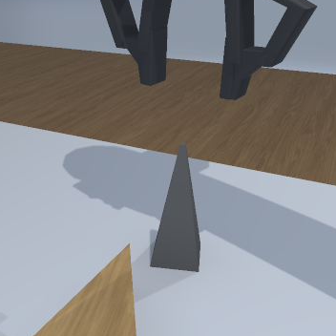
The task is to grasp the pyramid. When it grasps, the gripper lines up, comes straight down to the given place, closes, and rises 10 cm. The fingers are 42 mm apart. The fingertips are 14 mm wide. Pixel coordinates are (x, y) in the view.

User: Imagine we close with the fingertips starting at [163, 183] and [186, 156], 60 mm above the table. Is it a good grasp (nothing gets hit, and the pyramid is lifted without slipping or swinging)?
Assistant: Yes.
